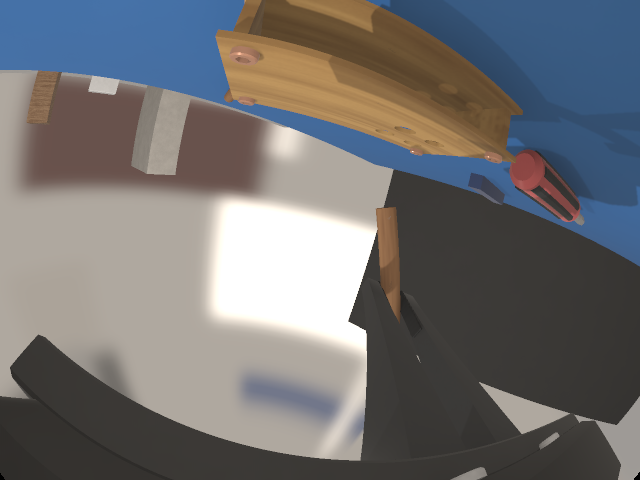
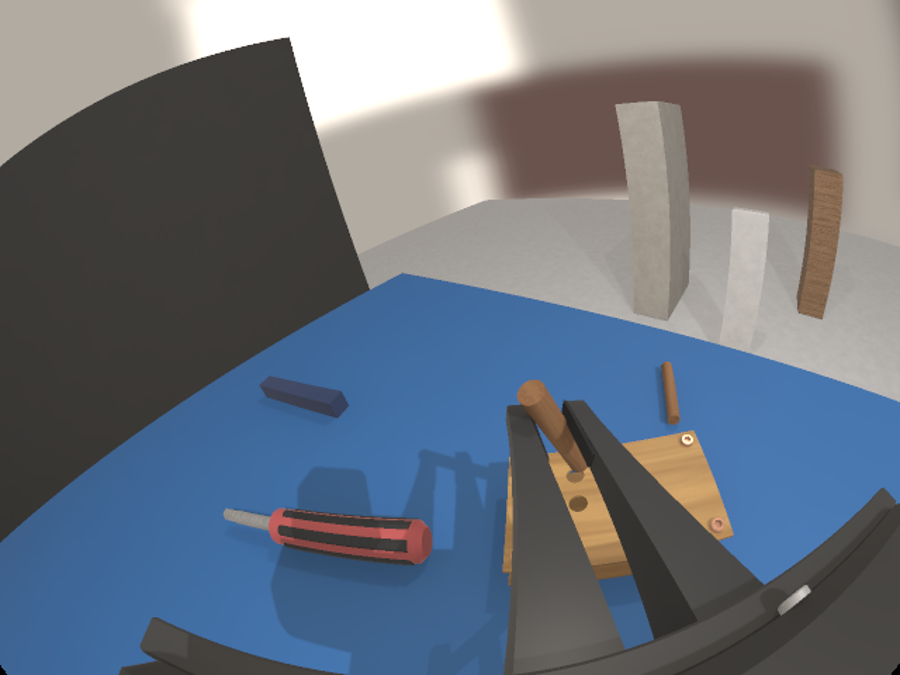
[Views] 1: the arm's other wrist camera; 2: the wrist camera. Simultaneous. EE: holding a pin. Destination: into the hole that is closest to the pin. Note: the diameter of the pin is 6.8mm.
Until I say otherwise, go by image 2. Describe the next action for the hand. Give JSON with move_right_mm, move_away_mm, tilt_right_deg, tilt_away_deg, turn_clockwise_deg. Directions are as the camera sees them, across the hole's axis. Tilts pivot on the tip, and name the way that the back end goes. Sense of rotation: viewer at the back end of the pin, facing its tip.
{"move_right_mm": 0.0, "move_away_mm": -0.1, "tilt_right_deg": 14, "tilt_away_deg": 15, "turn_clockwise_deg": 0}
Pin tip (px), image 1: (385, 207)
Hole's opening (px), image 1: (405, 130)
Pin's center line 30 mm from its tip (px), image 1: (390, 294)
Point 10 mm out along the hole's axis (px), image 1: (398, 159)
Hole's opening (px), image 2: (578, 503)
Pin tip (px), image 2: (579, 462)
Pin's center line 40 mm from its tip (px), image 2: (537, 401)
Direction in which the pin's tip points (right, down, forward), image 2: [0.53, 0.63, 0.57]
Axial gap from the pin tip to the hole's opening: 26.5 mm
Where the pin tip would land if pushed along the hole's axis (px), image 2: (578, 503)
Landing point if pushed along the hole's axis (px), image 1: (405, 130)
